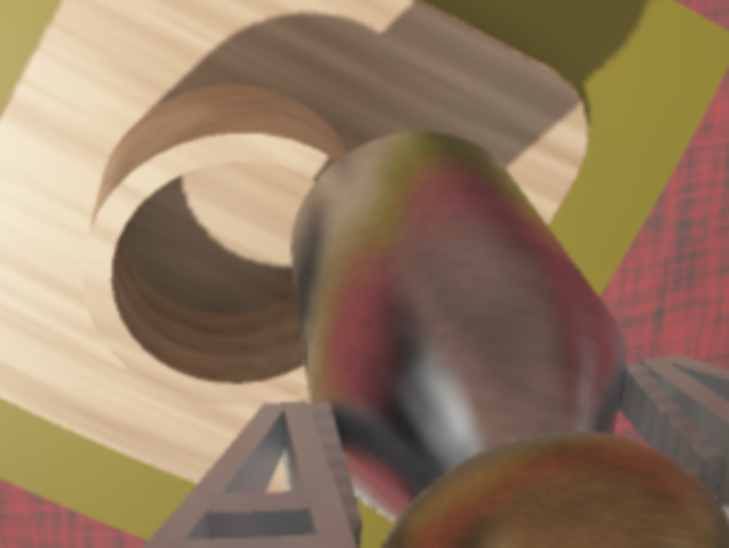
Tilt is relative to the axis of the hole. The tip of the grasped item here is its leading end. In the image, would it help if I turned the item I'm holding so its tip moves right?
No
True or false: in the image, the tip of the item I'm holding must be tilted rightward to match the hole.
False
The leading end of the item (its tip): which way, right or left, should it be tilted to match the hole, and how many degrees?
Left, 4°
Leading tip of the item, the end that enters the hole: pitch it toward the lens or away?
Away
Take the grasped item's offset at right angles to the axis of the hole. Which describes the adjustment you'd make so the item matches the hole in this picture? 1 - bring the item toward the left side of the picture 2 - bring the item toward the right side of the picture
1
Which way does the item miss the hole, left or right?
right
